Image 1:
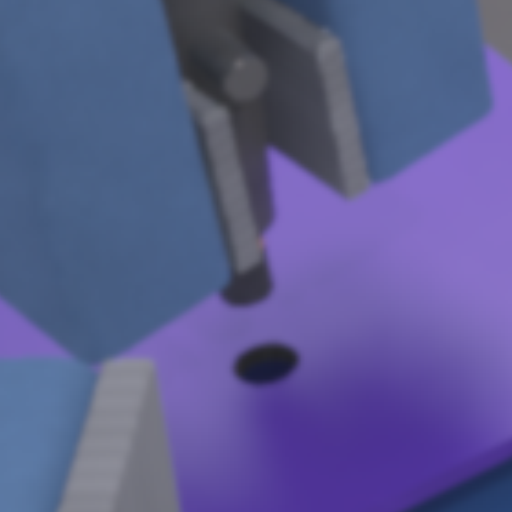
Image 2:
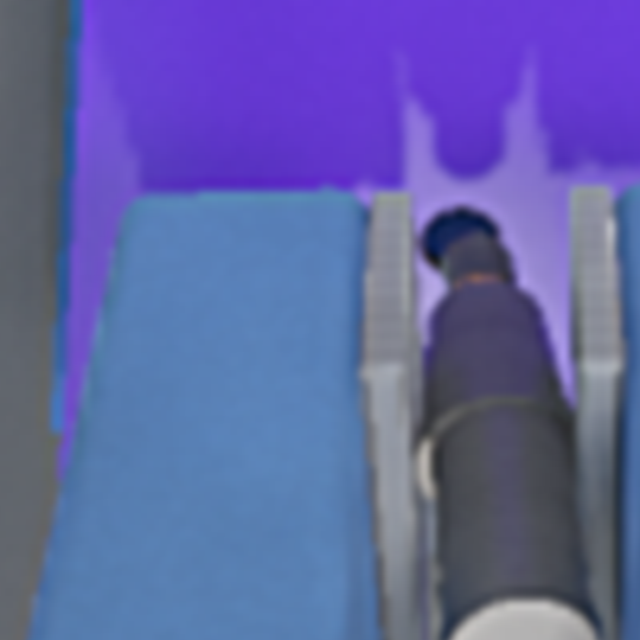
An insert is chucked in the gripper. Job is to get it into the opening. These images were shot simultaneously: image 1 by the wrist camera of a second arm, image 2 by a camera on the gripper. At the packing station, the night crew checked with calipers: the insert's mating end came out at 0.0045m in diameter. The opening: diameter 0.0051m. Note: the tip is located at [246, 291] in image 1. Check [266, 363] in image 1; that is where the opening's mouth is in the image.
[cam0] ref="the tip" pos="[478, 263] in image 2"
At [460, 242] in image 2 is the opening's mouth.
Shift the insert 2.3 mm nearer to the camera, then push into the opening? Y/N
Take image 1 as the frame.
Yes. It's already straight, so go ahead.
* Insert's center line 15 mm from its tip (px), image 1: [213, 140]
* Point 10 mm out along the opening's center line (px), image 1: [244, 266]
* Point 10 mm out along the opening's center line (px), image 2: [469, 331]
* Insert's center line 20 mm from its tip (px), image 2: [501, 466]
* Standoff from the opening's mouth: 5.9 mm
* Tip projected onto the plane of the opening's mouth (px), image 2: [472, 213]
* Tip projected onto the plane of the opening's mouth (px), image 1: [258, 347]
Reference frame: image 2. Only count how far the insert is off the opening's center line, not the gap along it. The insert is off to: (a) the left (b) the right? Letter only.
b
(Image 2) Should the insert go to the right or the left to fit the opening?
It should go to the left.
